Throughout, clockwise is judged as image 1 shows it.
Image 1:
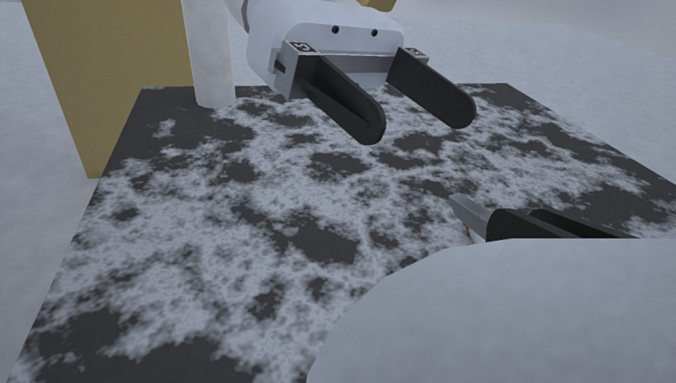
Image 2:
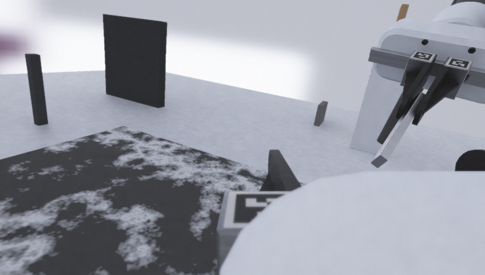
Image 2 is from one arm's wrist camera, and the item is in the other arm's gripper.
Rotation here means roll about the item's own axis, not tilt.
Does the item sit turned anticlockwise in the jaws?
Yes
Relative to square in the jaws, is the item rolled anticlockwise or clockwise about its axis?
Anticlockwise
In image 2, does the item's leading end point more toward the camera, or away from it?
Toward
